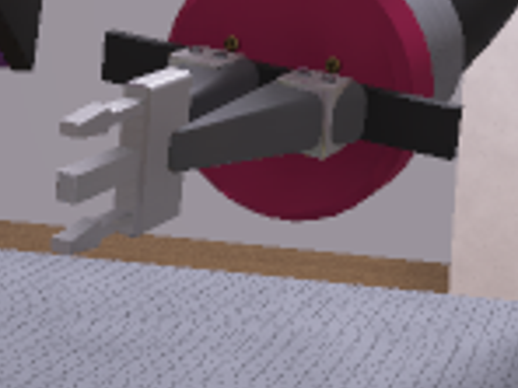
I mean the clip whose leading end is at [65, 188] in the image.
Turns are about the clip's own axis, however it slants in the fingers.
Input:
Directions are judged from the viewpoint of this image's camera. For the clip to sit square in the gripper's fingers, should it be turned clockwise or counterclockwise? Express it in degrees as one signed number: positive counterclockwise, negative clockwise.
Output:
0
